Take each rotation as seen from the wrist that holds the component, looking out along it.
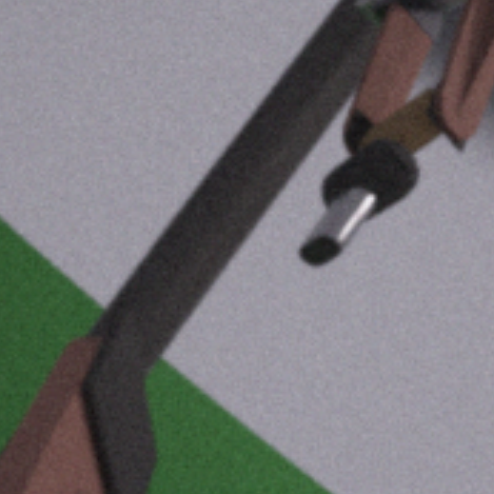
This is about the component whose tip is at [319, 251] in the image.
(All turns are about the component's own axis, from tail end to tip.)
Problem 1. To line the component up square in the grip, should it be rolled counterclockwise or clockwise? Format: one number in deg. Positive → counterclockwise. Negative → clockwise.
14

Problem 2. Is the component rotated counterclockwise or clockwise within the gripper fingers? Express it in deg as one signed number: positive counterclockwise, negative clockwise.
-14
